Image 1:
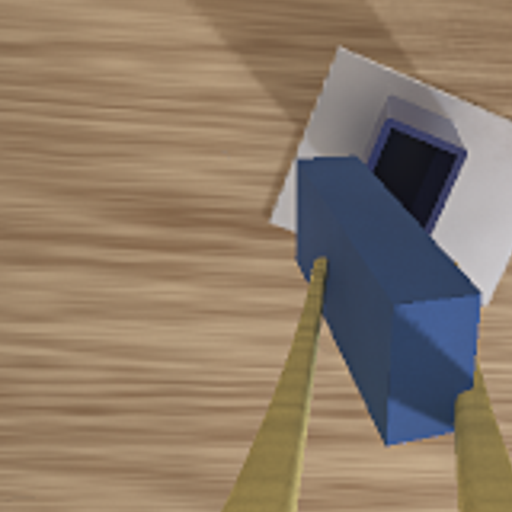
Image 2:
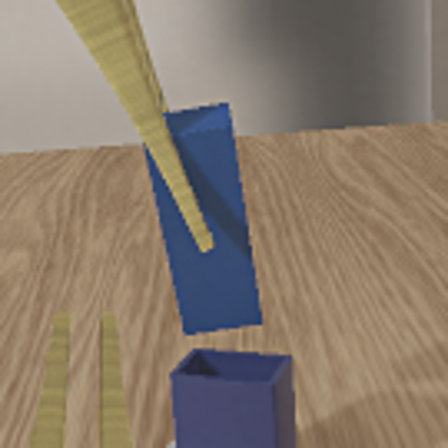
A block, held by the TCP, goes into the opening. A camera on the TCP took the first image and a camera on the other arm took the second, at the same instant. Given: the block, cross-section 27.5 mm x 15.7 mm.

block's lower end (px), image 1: x=325, y=207
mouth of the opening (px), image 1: x=402, y=193
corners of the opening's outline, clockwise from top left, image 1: x=391, y=127, x=458, y=155, x=412, y=256, x=347, y=230
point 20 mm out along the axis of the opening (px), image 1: x=402, y=213
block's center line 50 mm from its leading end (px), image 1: x=383, y=295
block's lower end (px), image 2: x=222, y=316
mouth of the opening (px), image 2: x=231, y=365
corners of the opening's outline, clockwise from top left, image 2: x=197, y=350, x=285, y=357, x=269, y=381, x=177, y=373
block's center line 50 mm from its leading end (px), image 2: x=200, y=197
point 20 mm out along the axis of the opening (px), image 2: x=227, y=308
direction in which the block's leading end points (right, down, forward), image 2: [0.17, 0.82, 0.54]
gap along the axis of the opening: 10.1 mm
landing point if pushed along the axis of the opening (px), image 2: x=224, y=343
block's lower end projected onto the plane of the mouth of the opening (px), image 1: x=328, y=197
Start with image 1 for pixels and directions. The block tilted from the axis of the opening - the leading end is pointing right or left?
left
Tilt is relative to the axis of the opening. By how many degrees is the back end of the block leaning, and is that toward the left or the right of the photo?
19°, toward the right.
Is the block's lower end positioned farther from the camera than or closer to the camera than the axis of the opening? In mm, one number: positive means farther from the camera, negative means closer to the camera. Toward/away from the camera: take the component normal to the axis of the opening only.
4.2
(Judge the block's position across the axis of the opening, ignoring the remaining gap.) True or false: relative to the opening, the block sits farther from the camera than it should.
True
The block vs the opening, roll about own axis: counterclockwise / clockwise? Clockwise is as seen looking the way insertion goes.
counterclockwise
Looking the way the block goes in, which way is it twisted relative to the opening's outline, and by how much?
Counterclockwise, 21°
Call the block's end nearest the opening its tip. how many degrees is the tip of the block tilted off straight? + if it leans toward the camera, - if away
+3°
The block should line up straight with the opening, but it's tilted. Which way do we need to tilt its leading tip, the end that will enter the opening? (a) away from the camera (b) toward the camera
a
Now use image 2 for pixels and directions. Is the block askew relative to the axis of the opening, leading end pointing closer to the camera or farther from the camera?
farther
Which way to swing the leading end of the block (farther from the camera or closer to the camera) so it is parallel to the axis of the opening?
closer
